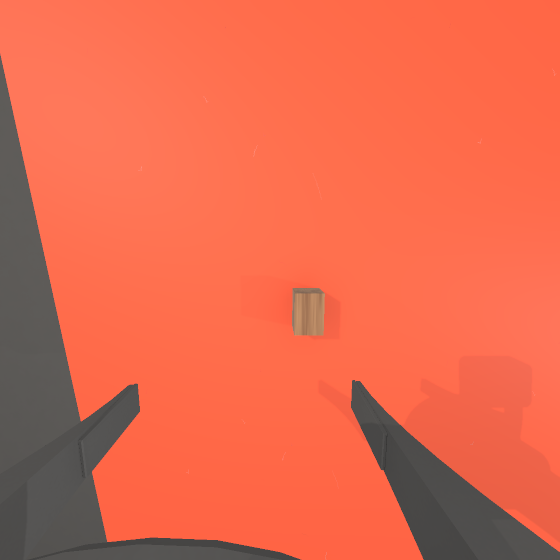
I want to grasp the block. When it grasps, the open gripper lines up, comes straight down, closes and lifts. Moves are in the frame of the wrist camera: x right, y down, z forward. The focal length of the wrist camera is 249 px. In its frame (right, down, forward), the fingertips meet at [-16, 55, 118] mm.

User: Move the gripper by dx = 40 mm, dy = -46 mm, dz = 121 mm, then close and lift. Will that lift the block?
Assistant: Yes.

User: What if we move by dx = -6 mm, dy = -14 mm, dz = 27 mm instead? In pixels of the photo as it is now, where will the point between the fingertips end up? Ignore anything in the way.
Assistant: [243, 349]

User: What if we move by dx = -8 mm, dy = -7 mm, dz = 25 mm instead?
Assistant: [239, 362]

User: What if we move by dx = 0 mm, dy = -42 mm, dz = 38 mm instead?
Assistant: [254, 299]

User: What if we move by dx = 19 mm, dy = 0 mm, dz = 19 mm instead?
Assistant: [285, 379]
